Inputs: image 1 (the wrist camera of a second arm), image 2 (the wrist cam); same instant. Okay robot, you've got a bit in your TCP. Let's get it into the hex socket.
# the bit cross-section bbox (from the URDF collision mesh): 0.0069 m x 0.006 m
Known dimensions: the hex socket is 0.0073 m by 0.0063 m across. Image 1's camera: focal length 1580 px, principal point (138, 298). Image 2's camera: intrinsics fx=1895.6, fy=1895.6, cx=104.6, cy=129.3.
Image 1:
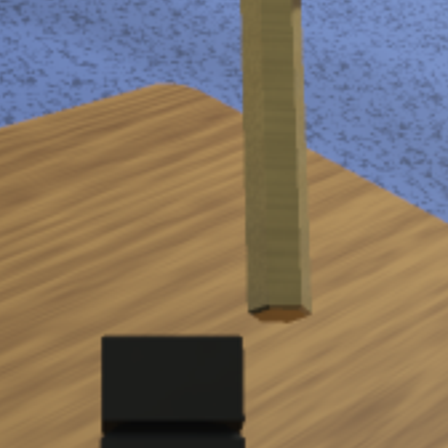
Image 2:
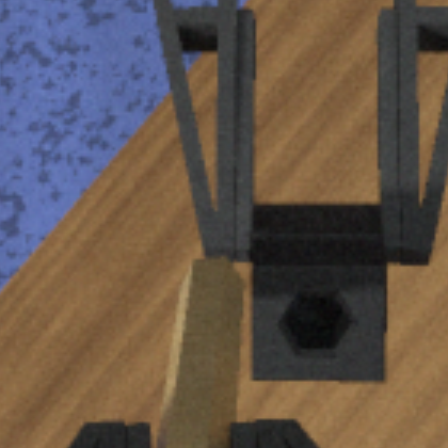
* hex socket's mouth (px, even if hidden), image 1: (170, 350)
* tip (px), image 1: (279, 316)
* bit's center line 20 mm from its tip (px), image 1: (274, 140)
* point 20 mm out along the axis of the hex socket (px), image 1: (169, 179)
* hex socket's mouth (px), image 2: (318, 325)
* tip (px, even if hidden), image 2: (212, 282)
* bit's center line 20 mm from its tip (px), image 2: (205, 351)
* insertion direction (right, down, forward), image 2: [0.09, -0.27, 0.96]
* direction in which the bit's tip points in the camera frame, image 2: [0.09, -0.26, 0.96]
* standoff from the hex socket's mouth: 2 mm
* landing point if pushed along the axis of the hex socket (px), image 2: (213, 275)
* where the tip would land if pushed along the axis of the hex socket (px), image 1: (280, 336)
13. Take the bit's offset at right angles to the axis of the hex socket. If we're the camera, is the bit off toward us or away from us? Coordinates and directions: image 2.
toward us
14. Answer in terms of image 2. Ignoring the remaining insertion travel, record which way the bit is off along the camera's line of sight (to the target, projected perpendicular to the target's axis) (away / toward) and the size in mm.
Toward, 5 mm
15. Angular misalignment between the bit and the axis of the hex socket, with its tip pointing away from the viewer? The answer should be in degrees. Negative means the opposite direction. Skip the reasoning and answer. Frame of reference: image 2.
+1
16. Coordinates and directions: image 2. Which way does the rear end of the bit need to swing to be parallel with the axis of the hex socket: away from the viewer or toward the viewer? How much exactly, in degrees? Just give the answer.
1° away
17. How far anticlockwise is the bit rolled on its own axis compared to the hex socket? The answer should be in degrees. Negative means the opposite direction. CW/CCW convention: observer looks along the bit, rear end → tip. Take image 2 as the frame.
+6
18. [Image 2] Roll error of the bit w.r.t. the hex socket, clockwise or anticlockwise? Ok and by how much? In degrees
6° anticlockwise
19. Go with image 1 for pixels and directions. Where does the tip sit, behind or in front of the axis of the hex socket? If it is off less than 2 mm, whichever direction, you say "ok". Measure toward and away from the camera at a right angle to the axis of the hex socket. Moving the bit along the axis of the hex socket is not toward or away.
in front
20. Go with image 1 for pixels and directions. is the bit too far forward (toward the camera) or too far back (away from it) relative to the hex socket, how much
too far forward, 5 mm
